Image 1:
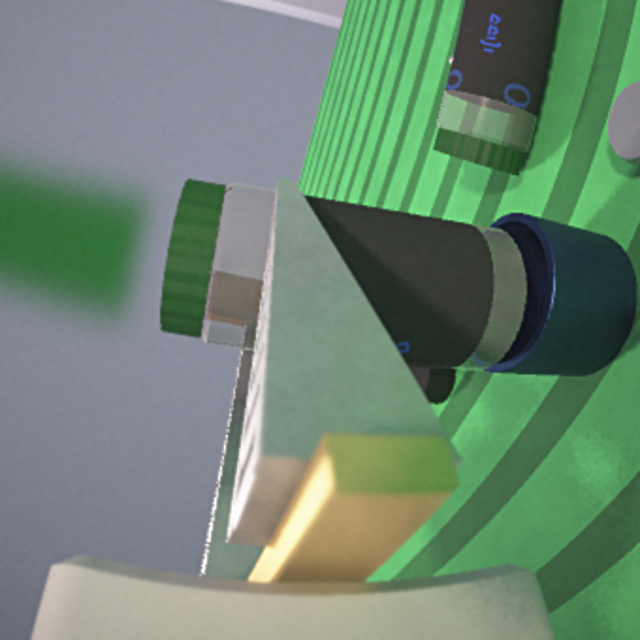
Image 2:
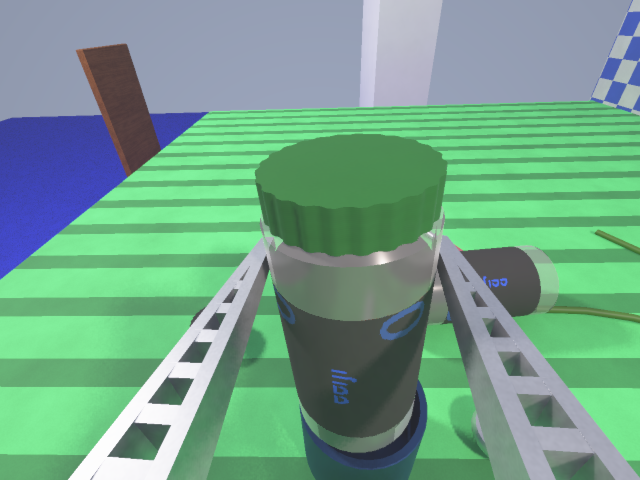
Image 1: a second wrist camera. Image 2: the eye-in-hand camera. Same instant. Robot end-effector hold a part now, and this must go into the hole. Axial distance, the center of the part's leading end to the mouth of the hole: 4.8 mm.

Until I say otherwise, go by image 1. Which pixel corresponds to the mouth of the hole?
[500, 291]
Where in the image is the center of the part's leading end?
[487, 299]
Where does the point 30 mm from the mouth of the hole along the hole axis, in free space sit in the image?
[431, 279]
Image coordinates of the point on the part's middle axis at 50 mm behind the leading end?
[358, 284]
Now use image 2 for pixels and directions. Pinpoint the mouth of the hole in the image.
[362, 396]
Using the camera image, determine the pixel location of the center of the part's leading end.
[355, 391]
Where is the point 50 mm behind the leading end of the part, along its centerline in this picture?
[352, 317]
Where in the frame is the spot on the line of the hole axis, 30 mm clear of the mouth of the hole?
[365, 357]
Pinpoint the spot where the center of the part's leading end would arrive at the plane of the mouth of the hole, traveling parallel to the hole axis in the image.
[354, 397]
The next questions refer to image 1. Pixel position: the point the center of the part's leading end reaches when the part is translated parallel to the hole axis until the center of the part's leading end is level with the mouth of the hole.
[497, 300]
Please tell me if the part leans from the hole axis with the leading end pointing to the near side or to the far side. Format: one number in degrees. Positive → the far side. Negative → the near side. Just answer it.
-1.3
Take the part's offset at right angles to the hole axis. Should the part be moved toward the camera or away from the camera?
toward the camera
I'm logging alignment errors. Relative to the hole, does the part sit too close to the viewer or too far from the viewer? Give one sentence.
It sits too far from the viewer.
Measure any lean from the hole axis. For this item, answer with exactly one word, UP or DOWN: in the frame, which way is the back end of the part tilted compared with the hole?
DOWN
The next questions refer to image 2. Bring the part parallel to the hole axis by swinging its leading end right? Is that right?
No
